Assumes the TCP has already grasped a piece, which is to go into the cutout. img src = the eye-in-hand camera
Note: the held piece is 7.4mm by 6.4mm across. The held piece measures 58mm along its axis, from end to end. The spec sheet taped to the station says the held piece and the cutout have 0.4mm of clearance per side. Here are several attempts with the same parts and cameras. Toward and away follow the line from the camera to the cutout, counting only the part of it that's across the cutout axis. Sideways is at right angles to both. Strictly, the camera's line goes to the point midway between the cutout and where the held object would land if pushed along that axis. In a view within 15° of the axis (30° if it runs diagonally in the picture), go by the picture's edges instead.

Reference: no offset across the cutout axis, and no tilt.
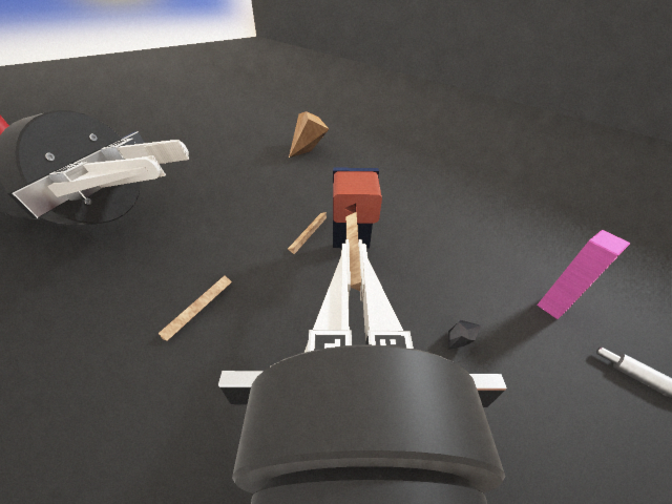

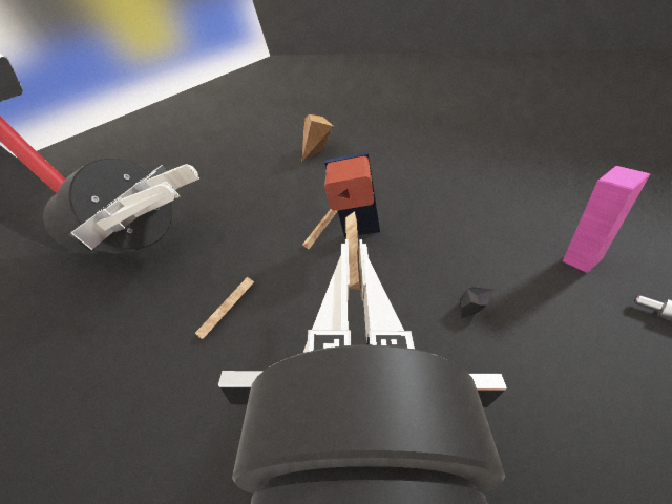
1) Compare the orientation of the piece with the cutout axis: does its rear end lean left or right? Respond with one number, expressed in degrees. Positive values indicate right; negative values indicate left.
1

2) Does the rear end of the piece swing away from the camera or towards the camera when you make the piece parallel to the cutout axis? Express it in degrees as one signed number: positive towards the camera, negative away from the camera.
0

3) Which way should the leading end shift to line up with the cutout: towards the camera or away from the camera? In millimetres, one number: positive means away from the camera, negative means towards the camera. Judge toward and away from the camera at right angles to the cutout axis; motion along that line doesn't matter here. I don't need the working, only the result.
-2.4
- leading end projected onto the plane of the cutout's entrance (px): (351, 197)
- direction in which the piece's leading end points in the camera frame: [0.01, -0.69, 0.72]

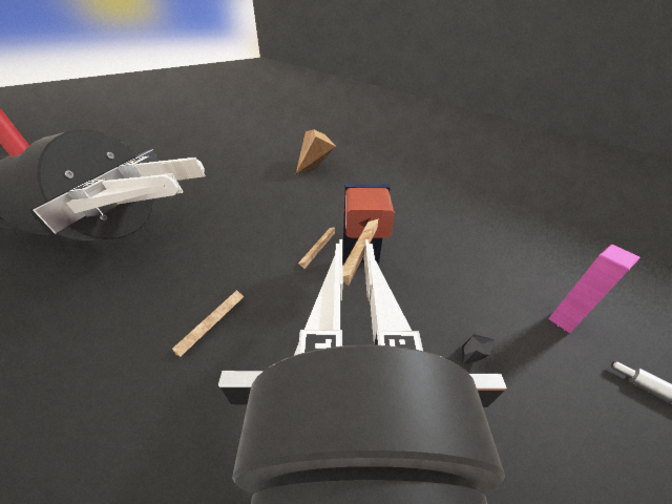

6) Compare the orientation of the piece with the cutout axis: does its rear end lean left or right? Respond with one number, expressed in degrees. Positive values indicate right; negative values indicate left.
-19

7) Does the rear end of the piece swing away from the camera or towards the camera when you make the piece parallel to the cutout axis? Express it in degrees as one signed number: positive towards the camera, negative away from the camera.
-9

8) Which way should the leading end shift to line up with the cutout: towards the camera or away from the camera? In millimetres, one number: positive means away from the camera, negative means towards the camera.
4.6
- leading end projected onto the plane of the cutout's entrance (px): (373, 217)
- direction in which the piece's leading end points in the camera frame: [0.35, -0.56, 0.75]

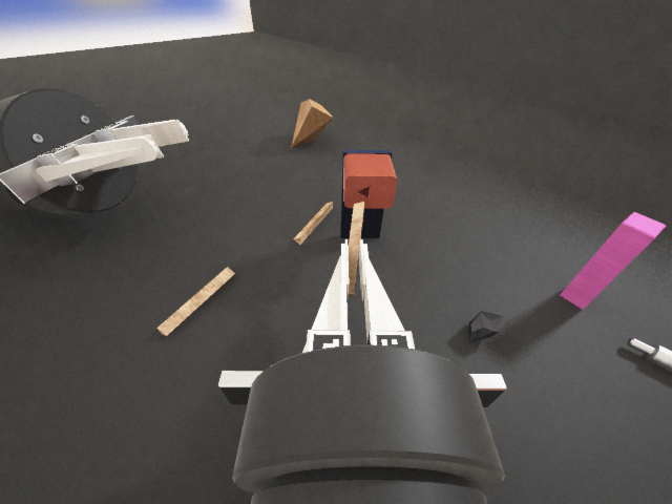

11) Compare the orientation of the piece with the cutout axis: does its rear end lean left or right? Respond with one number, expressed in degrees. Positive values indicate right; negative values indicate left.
-11

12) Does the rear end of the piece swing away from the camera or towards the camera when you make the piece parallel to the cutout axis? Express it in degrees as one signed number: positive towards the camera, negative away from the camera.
20

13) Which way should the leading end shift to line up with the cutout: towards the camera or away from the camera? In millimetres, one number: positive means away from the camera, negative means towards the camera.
-3.7
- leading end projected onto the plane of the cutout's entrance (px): (360, 198)
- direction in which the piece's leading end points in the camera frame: [0.13, -0.90, 0.41]

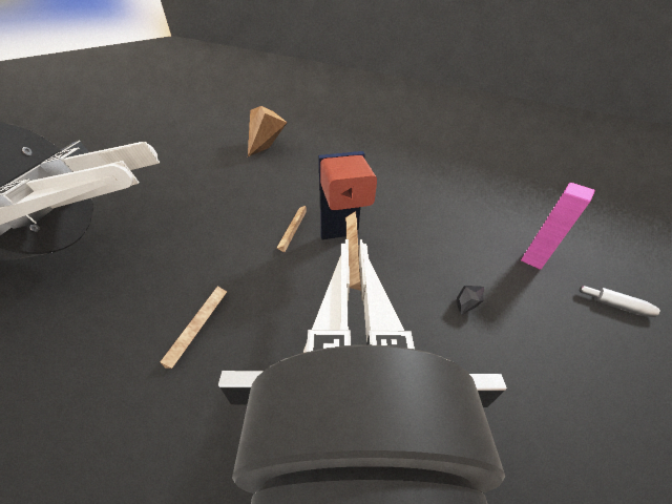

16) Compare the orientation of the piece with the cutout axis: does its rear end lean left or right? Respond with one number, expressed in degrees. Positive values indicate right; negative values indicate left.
-12

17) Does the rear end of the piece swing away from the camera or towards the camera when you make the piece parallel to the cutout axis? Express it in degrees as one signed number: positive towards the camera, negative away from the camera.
-5

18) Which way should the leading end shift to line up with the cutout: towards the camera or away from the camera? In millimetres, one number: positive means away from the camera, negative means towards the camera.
-8.4
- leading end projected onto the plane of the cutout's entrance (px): (347, 205)
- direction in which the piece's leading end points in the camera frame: [0.01, -0.69, 0.72]

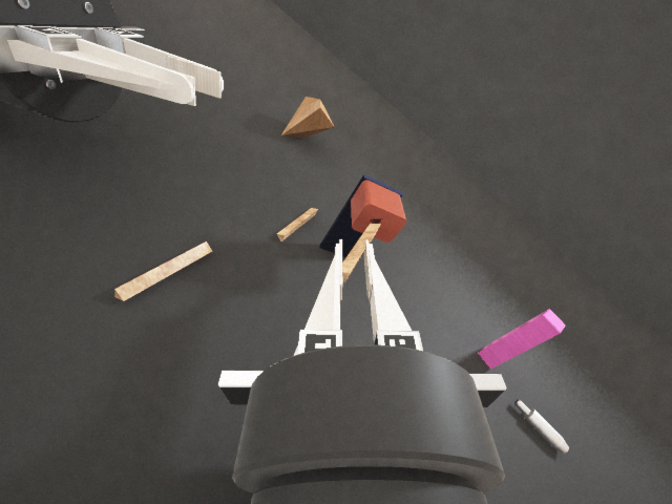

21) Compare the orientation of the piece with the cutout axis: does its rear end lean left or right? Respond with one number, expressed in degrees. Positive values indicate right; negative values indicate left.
-19

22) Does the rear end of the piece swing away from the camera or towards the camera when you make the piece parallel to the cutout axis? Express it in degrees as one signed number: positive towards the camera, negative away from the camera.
-16

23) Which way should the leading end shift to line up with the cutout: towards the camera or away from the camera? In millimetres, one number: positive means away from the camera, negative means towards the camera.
-0.1
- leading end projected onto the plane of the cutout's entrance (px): (375, 222)
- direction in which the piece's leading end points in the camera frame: [0.38, -0.49, 0.78]

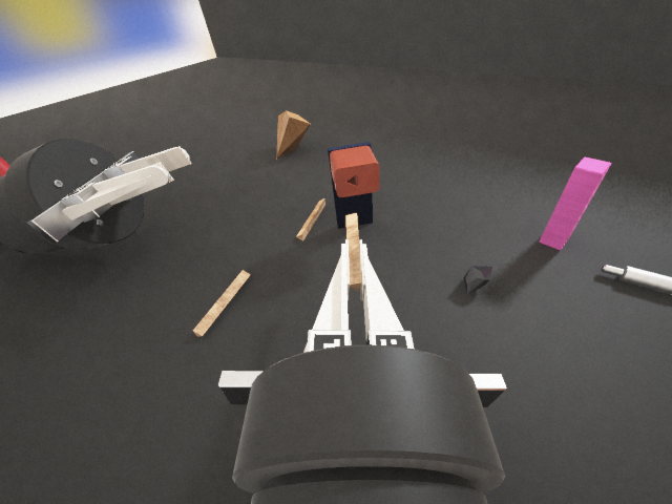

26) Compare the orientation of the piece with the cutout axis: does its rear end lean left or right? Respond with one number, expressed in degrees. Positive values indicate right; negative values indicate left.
-8

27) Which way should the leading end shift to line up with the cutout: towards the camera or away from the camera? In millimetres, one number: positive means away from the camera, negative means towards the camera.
-5.6
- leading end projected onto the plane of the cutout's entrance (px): (344, 191)
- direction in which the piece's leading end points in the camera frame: [0.01, -0.69, 0.72]

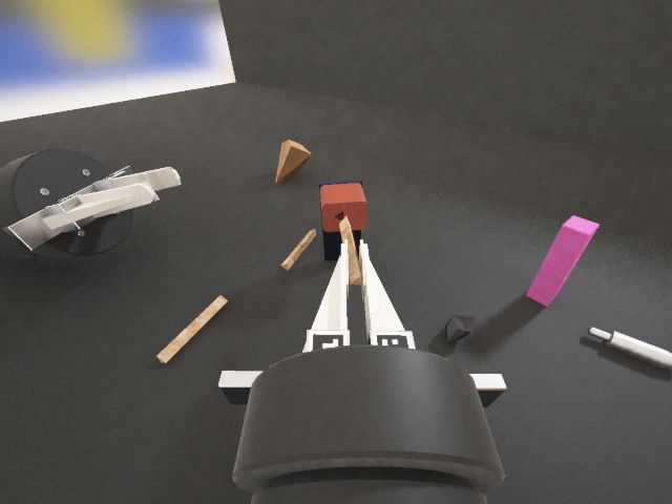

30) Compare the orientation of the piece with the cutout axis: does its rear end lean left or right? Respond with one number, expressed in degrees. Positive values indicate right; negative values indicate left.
1

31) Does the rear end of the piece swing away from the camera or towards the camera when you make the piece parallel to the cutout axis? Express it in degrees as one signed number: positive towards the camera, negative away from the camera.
-1

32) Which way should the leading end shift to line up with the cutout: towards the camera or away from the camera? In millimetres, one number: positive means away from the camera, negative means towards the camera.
4.8
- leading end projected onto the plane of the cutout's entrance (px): (343, 210)
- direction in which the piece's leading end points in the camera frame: [-0.09, -0.60, 0.80]
